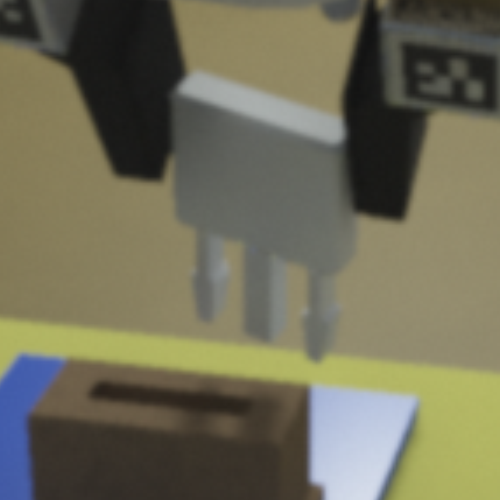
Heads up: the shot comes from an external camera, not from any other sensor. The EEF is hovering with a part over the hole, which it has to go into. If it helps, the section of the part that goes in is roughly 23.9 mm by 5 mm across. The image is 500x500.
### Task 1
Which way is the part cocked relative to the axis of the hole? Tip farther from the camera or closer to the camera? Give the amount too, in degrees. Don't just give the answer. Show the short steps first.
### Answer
If it were straight, the part would be seen about 64° from end-on
It's seen about 50° from end-on
Its tail end leans 64 - 50 = 14° closer to the camera, so its tip points farther from the camera
Answer: farther, 14 deg

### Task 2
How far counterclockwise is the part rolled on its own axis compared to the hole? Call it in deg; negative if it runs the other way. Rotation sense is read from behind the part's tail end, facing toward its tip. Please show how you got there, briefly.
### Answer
Across its tip, its midline runs from (204, 310) to (327, 355)
Matched to the hole, that would run from (197, 321) to (333, 343)
So it's rolled about 15° clockwise
Answer: -15

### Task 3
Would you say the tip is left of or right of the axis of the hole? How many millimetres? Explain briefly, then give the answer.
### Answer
Tip at (265, 332), hole at (170, 398)
Gap along the axis ≈ 6.4 mm
Pushed straight in, it lands at (265, 370)
Its miss has a component of 96.3 px right
Scale that way ≈ 6.57 px/mm
Offset = 96.3 / 6.57 = 14.7 mm
Answer: right, 14.7 mm

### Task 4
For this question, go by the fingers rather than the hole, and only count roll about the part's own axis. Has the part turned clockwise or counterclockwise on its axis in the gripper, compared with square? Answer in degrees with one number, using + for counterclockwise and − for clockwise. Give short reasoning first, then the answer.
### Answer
Across its tip, its midline runs from (204, 310) to (327, 355)
Square in the fingers, that would run from (197, 321) to (333, 343)
So it's rolled about 15° clockwise
Answer: -15

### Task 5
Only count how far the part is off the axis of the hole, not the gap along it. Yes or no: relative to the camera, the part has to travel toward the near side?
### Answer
Yes

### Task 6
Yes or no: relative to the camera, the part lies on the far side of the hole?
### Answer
Yes

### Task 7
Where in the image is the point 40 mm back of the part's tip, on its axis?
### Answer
(265, 110)

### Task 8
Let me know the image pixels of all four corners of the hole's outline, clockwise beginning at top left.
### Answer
(96, 380), (255, 398), (245, 417), (84, 398)

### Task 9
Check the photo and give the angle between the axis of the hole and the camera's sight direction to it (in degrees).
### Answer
62 deg

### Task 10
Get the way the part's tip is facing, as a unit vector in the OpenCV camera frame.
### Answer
[-0.03, 0.68, 0.73]

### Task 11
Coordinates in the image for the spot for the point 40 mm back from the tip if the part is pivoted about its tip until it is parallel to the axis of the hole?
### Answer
(262, 78)

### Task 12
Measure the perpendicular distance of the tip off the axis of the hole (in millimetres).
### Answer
17.1 mm
